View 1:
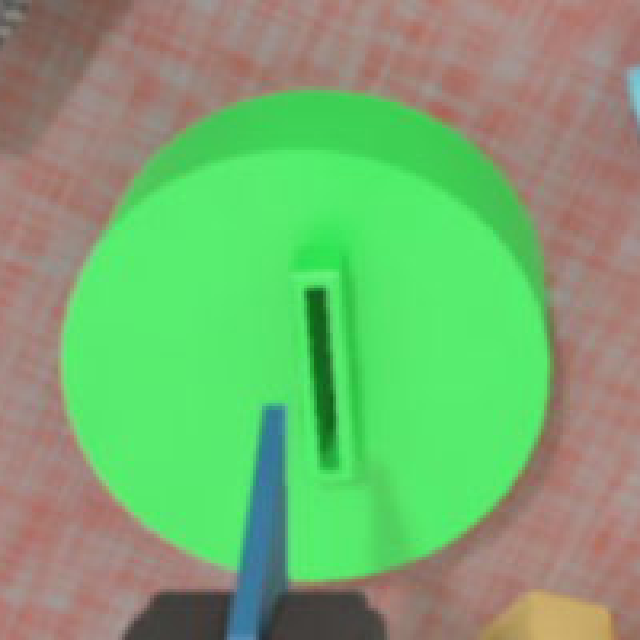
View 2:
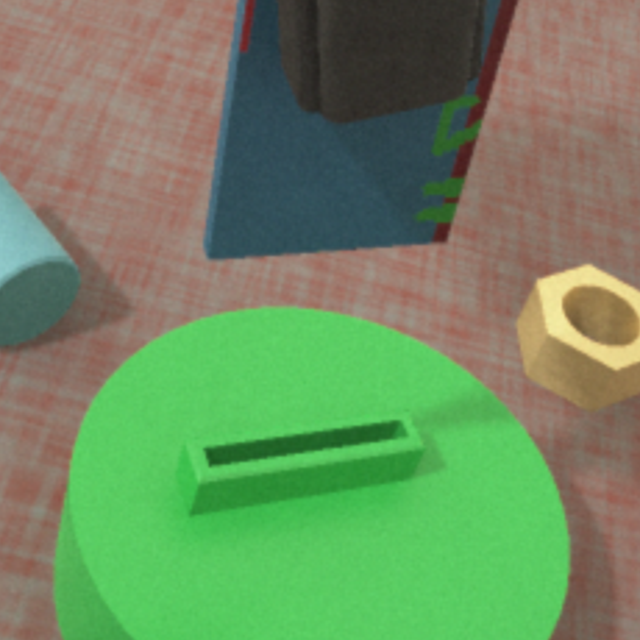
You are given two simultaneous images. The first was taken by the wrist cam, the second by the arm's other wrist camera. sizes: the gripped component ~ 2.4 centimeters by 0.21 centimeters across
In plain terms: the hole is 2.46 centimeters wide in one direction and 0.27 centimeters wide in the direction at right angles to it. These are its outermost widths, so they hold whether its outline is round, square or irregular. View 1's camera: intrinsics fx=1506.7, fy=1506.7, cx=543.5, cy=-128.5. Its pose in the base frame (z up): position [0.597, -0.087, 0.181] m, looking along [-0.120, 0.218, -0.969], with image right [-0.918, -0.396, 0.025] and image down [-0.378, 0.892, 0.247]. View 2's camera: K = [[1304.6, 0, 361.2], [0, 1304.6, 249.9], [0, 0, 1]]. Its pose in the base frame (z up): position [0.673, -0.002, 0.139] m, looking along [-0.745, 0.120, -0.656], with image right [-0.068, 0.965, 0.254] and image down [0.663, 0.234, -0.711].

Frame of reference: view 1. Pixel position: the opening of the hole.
(322, 381)

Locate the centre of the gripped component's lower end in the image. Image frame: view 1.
(276, 517)

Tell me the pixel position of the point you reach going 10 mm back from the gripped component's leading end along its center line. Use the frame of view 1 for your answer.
(268, 586)

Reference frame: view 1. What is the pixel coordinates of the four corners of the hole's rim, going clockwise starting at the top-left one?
(303, 287), (326, 286), (341, 471), (319, 472)

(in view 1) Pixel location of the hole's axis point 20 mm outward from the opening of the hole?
(300, 491)

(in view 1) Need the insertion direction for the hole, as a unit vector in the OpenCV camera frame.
[-0.03, -0.25, 0.97]

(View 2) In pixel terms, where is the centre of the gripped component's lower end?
(327, 245)

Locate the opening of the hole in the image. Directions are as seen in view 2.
(309, 442)

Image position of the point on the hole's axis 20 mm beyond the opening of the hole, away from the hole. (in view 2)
(353, 323)

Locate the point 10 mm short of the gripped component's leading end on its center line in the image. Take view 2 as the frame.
(346, 161)

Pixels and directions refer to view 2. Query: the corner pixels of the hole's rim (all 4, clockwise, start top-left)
(202, 447), (401, 419), (409, 437), (209, 467)

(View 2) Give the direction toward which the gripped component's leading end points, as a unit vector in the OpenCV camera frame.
[-0.18, 0.76, 0.63]

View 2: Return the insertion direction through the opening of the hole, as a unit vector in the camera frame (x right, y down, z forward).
[-0.25, 0.71, 0.66]

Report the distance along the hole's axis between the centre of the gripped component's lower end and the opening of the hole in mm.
32.1 mm

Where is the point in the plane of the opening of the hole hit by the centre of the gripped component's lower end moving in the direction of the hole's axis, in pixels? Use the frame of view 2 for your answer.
(259, 451)

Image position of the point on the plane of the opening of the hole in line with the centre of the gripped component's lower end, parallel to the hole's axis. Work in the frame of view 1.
(317, 334)

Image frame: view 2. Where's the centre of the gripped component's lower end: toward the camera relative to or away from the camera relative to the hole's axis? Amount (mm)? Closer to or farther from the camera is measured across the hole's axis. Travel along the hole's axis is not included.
toward, 3.6 mm

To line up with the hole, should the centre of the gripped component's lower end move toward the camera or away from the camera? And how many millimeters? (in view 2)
away, 3.6 mm

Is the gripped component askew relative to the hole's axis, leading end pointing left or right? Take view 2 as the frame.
right

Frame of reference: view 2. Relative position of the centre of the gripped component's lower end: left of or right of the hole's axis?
left

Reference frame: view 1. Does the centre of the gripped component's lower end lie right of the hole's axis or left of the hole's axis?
left

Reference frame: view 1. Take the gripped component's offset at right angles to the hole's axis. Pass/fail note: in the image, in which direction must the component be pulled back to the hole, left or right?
Right
